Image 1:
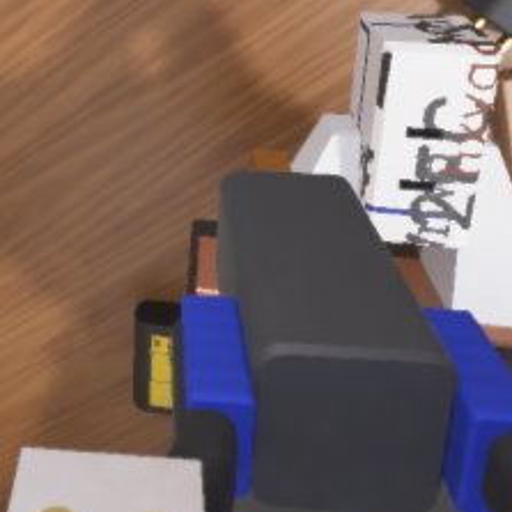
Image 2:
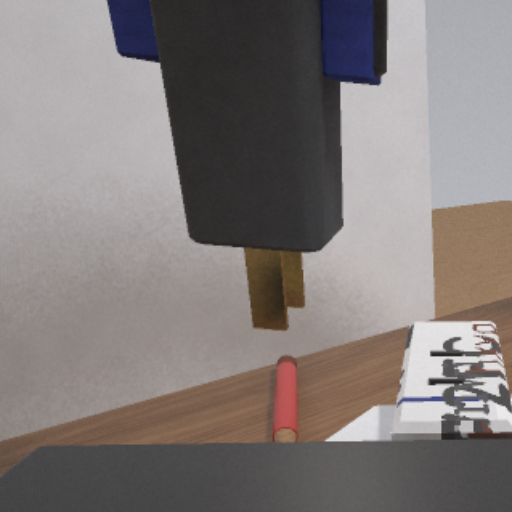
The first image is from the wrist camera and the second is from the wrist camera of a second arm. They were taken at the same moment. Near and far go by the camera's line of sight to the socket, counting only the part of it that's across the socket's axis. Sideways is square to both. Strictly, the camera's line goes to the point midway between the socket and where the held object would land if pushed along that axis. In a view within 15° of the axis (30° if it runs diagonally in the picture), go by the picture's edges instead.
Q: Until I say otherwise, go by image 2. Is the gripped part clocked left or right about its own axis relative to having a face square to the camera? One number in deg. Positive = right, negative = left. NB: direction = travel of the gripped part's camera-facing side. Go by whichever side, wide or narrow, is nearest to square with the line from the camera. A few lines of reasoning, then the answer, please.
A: Across its leading end, its midline runs from [265, 316] to [296, 318]
Square to the camera, that would run from [264, 318] to [297, 317]
So it's rolled about 18° left
=> -18
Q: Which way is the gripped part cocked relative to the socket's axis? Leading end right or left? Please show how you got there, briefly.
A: Leading end at [280, 317]
50 mm back along its center line: [254, 18]
If it were straight, that would be at [219, 15]
The difference has a component of 33.6 px right
At about 6.8 px/mm, that's 33.6 / 6.8 = 4.9 mm
Its tail end leans asin(4.9 / 50) = 6° that way, so its leading end points left
=> left
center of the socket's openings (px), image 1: [420, 160]
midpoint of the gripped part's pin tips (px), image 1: [265, 180]
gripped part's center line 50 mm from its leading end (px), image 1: [334, 392]
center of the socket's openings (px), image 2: [446, 366]
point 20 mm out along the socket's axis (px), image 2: [444, 278]
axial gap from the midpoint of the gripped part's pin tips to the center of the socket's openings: 12.3 mm
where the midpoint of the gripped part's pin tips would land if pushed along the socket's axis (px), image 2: [291, 370]
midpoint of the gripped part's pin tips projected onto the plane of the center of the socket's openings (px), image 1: [261, 149]
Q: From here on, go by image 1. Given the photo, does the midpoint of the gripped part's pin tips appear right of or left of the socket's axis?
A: left
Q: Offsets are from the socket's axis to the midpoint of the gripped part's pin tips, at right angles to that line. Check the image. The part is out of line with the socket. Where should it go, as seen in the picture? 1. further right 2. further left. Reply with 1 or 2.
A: 1
